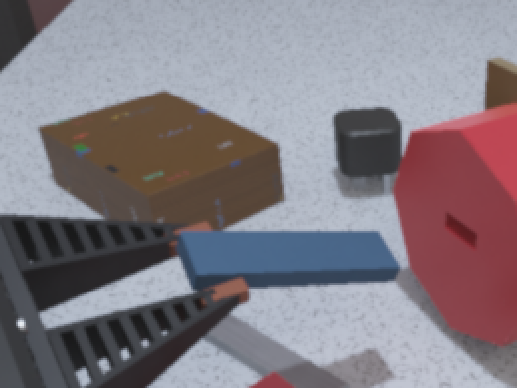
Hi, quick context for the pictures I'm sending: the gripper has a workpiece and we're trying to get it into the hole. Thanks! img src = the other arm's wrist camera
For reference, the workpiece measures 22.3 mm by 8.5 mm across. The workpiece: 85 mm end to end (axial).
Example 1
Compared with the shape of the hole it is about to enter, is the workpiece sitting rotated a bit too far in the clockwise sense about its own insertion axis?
Yes

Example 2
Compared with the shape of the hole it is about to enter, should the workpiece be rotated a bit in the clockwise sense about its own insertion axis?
No

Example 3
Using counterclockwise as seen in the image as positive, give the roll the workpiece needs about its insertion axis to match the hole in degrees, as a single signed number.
15

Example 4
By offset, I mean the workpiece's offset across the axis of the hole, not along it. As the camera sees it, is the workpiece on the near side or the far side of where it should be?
the near side

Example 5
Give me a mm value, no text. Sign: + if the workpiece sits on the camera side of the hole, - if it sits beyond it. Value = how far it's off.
3

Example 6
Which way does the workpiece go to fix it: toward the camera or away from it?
Away from the camera, 3 mm.

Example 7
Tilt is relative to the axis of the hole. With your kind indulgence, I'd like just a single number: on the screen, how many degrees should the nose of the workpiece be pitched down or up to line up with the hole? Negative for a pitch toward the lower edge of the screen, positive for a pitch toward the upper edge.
+15°

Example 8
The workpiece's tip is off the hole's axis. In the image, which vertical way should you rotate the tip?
Up

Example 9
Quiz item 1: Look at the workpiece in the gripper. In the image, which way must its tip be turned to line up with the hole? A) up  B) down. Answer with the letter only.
A

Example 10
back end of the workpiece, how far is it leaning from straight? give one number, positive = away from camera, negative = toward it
-10°
